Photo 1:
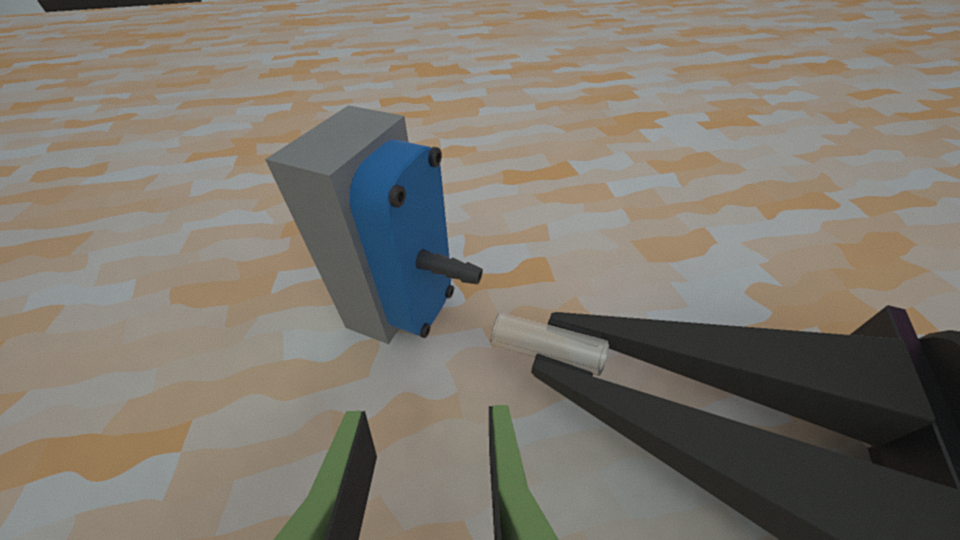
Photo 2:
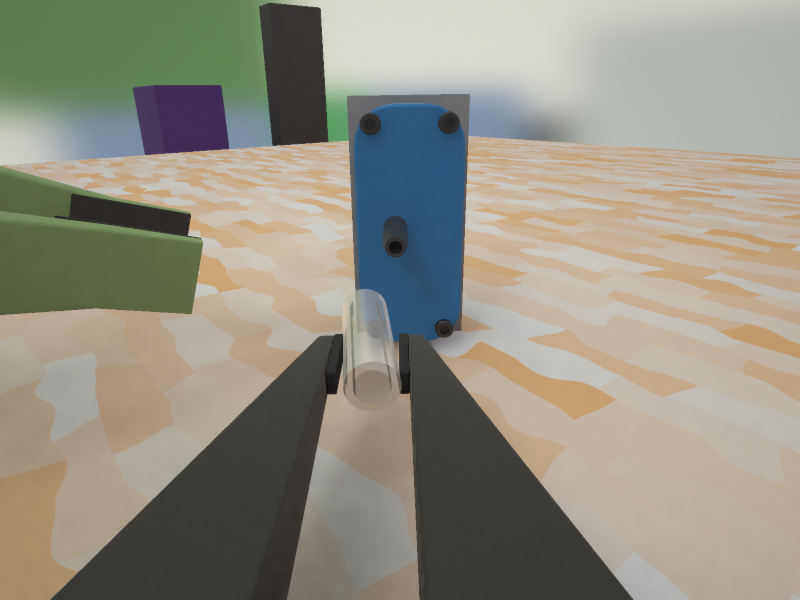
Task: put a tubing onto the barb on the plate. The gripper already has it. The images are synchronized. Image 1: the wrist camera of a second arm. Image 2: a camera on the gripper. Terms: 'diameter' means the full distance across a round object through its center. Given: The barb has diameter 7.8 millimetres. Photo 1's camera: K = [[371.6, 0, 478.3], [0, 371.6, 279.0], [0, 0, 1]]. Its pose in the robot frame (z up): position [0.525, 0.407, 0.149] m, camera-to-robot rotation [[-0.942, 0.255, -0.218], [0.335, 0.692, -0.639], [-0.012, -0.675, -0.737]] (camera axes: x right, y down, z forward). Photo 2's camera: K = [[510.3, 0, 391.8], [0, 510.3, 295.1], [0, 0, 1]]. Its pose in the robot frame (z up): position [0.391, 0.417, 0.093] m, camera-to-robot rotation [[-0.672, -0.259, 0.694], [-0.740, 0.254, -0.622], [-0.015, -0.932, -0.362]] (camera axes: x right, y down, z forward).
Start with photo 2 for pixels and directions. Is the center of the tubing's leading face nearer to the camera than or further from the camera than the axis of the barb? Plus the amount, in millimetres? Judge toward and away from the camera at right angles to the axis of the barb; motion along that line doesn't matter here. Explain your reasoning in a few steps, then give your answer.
Photo 2: leading end at (364, 308), barb at (395, 247)
Photo 1: leading end at (494, 328), barb at (479, 276)
Let g be the gap along the axis, d the offset away from photo 2's camera, and s the offset to the right in photo 2
s ≈ -7.3 mm
In photo 2 it looks 17.1 mm out along the axis: 0.27 g + 0.96 d + 0.09 s = 17.1
In photo 1 it looks 10.6 mm out along the axis: 0.96 g + 0.19 d + 0.2 s = 10.6
Solving: g = 9.4 mm, d = 15.8 mm
Answer: 15.8 mm further
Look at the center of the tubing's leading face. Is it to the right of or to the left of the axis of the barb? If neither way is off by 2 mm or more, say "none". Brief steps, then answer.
Leading end at (364, 308), barb at (395, 247)
Gap along the axis ≈ 9.4 mm
Pushed straight on, it lands at (366, 296)
Its miss has a component of 24.9 px to the left
Scale that way ≈ 3.44 px/mm
Offset = 24.9 / 3.44 = 7.2 mm
Answer: Left
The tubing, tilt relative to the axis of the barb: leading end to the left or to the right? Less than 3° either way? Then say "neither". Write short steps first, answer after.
Leading end at (364, 308)
30 mm back along its center line: (370, 365)
If it were straight, that would be at (357, 360)
The difference has a component of 13.3 px to the right
At about 4.44 px/mm, that's 13.3 / 4.44 = 3.0 mm
Its tail end leans asin(3.0 / 30) = 6° that way, so its leading end points to the left
Answer: Left
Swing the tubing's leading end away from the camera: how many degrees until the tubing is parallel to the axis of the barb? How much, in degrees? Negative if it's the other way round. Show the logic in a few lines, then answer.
If it were straight, the tubing would be seen about 23° from end-on
It's seen about 25° from end-on
Its tail end leans 25 - 23 = 2° further from the camera, so its leading end points nearer to the camera
Answer: 2
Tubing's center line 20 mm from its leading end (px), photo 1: (549, 343)
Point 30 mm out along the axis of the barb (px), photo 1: (562, 301)
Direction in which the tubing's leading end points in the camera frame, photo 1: [-0.95, -0.24, 0.18]
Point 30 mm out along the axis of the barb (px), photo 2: (395, 283)
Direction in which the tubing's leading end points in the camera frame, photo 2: [-0.09, -0.40, 0.91]
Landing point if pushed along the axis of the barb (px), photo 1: (470, 320)
